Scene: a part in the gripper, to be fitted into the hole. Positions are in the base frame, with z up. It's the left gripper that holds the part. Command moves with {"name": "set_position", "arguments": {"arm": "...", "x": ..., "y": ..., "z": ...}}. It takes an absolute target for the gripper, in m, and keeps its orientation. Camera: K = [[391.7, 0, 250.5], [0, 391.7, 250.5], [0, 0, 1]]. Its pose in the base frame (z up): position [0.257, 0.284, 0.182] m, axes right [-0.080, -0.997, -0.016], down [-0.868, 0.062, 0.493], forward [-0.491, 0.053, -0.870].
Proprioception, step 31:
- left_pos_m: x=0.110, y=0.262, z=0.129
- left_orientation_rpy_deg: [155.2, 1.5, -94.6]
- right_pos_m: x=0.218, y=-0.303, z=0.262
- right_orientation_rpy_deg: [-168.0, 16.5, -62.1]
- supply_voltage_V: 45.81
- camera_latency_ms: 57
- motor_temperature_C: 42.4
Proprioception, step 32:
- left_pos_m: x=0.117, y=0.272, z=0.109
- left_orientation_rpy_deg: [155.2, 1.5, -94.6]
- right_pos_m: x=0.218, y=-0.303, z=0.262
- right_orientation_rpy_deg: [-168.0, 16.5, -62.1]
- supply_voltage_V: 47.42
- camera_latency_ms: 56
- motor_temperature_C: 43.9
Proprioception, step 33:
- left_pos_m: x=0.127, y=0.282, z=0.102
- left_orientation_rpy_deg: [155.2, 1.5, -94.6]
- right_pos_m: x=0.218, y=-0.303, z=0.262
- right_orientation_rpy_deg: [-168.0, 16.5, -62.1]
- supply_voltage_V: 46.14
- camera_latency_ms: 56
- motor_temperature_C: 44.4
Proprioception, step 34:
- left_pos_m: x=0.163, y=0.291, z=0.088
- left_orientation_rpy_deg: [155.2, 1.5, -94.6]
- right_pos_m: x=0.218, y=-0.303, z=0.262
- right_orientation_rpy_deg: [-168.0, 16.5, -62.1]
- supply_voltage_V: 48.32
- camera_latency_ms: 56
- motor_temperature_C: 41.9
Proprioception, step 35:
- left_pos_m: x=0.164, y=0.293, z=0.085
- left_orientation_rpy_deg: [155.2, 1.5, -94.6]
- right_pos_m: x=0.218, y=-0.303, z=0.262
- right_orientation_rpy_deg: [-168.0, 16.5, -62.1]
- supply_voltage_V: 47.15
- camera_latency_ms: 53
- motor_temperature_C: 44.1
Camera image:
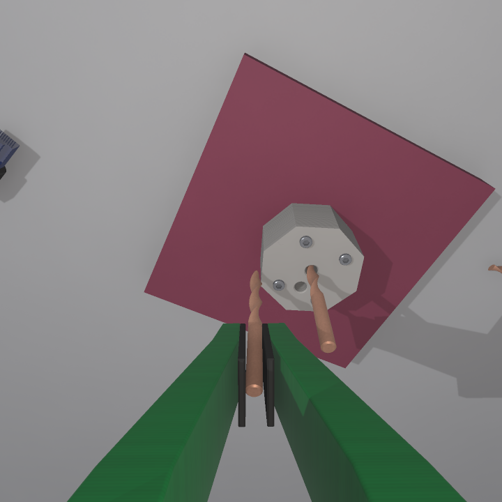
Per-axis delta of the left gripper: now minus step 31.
x=0.054, y=0.031, z=-0.044

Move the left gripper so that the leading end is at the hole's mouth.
{"name": "set_position", "arguments": {"arm": "left", "x": 0.155, "y": 0.274, "z": 0.083}}
